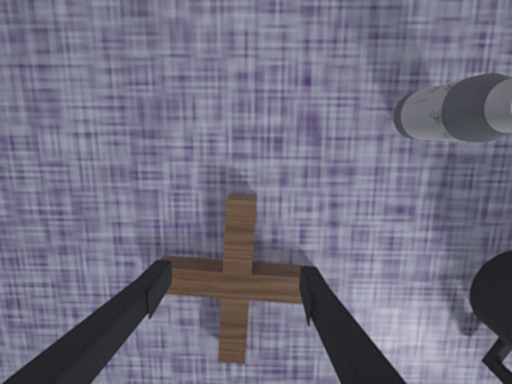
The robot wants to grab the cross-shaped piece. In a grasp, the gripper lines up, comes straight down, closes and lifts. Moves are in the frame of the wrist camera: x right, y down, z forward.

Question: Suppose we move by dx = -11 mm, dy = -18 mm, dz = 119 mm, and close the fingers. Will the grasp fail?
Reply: No.

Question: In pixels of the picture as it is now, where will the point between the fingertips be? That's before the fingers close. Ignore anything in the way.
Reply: (232, 218)
